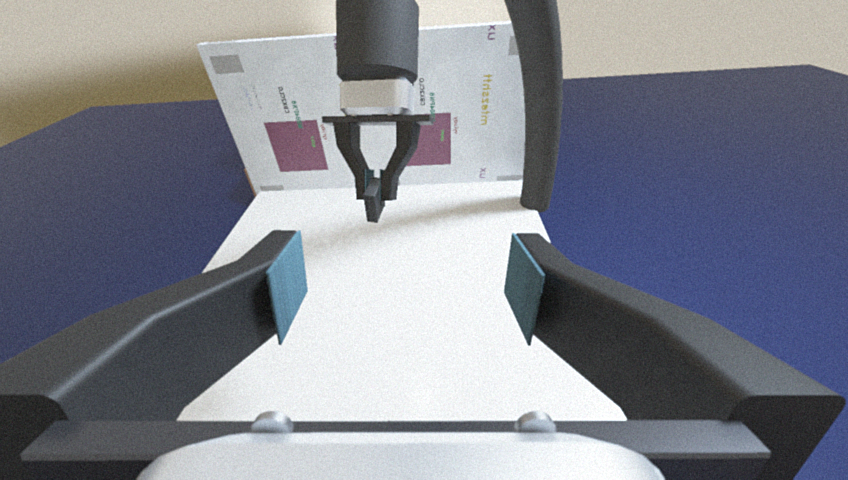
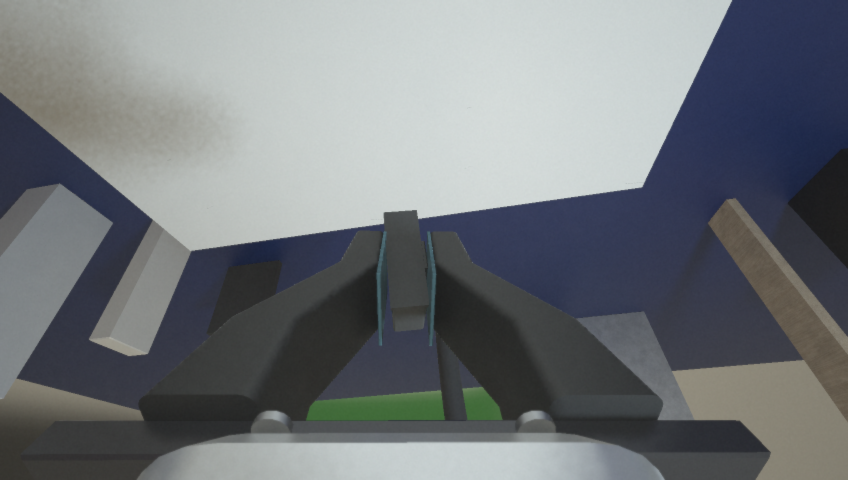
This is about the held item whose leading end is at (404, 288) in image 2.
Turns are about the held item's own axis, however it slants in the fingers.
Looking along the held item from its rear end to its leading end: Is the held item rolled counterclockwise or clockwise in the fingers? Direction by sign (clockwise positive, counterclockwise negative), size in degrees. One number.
-5.9

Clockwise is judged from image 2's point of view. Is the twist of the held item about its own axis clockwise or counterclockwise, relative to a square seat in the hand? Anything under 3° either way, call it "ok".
Counterclockwise

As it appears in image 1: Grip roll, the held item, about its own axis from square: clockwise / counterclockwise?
Clockwise

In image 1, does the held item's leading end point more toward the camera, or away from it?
Toward

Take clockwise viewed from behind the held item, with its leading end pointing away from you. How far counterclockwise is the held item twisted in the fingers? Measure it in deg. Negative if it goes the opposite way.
5.9
